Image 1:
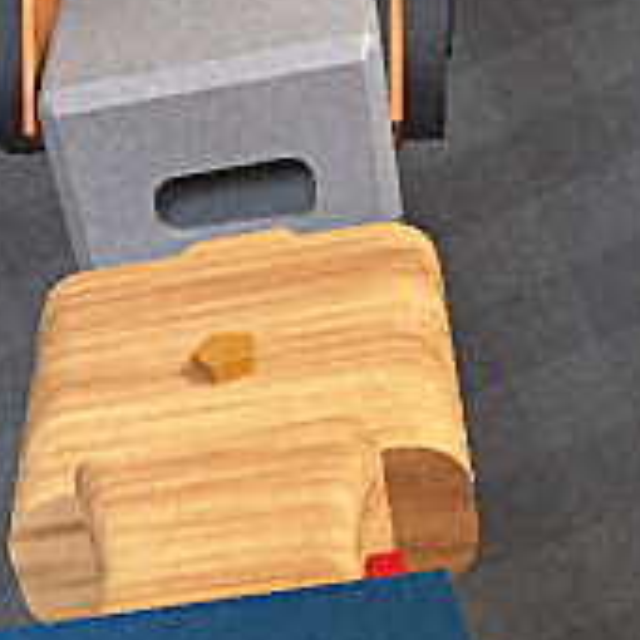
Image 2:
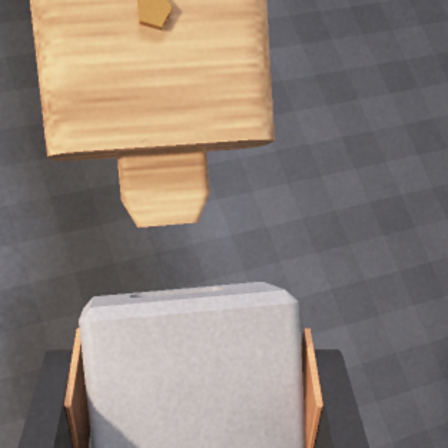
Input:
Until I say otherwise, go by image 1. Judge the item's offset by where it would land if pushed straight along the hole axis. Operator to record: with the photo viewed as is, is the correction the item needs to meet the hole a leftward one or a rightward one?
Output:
Leftward

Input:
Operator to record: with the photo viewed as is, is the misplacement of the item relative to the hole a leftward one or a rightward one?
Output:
Rightward
